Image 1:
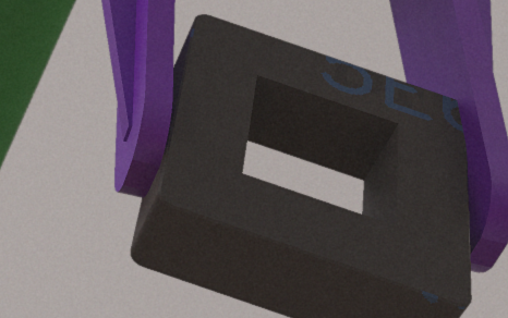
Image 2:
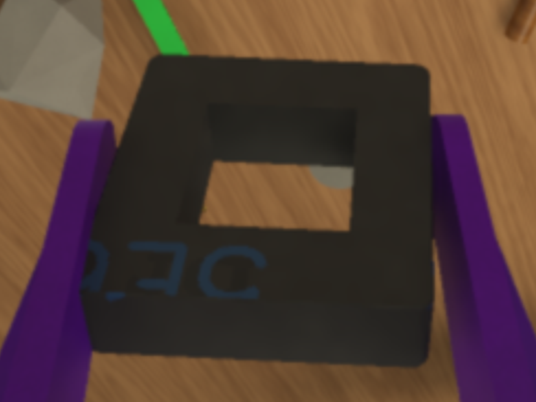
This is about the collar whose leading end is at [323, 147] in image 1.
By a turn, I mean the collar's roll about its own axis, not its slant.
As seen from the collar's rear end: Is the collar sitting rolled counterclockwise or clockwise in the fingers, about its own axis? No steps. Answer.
counterclockwise

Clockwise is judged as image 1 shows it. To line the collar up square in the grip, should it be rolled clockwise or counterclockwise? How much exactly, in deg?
counterclockwise, 7°

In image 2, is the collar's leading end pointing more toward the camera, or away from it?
toward
